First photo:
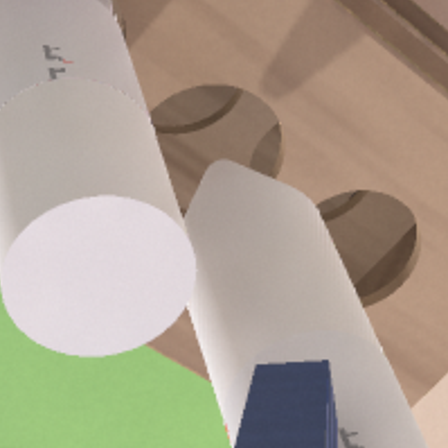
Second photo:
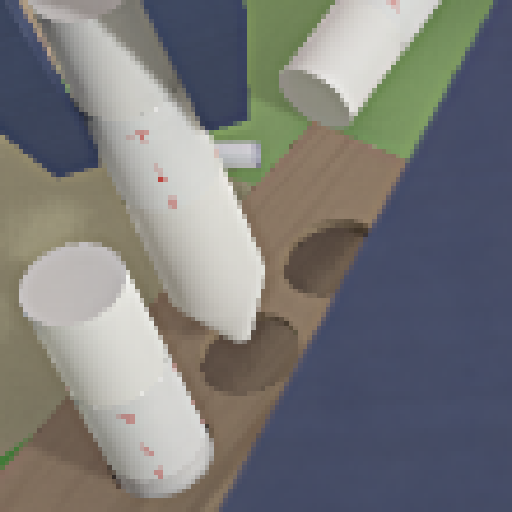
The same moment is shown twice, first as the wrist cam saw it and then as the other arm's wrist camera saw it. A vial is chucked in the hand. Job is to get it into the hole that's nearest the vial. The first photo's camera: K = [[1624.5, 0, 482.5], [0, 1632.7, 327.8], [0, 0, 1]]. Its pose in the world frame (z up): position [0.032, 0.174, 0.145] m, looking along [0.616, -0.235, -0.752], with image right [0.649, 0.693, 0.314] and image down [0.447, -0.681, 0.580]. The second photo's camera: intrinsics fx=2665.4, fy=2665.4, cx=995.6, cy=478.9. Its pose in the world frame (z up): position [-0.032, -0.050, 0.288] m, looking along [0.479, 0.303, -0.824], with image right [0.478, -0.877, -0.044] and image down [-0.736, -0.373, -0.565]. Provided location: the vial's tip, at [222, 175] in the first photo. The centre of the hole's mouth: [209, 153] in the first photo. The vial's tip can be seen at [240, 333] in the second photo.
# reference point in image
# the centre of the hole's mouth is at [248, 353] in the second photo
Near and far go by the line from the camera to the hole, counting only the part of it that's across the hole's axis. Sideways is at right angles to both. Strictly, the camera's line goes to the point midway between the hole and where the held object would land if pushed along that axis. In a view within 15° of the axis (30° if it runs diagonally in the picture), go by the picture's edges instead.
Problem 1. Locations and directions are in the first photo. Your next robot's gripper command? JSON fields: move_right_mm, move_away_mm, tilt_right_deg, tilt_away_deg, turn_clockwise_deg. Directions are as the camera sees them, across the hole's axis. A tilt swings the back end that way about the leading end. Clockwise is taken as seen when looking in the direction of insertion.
{"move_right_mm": -0.4, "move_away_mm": -0.1, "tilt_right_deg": 0, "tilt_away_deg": 0, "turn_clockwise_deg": 0}
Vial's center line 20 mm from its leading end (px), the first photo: [277, 317]
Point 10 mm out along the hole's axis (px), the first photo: [233, 217]
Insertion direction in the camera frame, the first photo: [-0.31, -0.58, 0.75]
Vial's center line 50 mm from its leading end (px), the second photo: [111, 46]
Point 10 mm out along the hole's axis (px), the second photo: [226, 303]
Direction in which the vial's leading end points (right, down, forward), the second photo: [0.04, 0.57, 0.82]
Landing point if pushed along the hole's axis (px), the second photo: [248, 351]
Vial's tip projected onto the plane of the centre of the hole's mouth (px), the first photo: [214, 152]
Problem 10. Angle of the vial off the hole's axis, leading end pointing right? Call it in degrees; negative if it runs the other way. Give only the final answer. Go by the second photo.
-0.2
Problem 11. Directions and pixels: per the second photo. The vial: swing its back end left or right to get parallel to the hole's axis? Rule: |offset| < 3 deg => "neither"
neither
